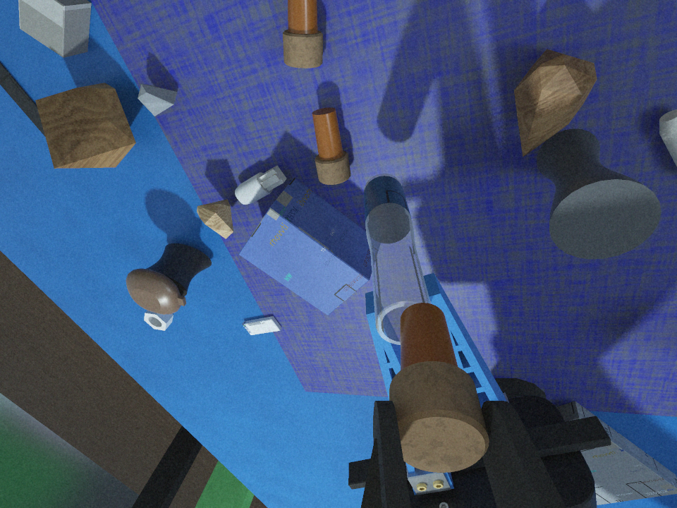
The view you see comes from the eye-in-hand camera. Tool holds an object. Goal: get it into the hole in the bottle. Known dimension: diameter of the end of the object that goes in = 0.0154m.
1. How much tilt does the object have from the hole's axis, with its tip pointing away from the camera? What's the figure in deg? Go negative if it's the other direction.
+4.0

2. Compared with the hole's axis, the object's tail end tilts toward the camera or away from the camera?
toward

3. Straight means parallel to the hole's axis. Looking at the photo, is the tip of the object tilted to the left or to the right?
To the right.

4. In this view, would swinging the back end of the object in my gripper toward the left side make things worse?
Yes

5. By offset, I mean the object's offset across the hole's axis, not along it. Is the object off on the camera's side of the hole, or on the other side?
the camera's side

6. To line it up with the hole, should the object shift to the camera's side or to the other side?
the other side

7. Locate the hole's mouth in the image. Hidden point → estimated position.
[405, 324]

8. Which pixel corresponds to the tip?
[422, 320]

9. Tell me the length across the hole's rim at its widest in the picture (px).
48 px

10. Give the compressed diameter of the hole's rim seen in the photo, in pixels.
35 px

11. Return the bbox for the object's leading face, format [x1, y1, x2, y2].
[400, 302, 445, 337]

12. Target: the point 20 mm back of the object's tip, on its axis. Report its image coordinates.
[428, 367]

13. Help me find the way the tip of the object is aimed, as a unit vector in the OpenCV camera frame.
[0.11, -0.49, 0.87]

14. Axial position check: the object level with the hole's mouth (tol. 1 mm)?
yes

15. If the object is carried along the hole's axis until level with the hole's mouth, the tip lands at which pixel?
[422, 318]

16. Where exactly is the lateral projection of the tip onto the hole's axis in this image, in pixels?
[405, 326]
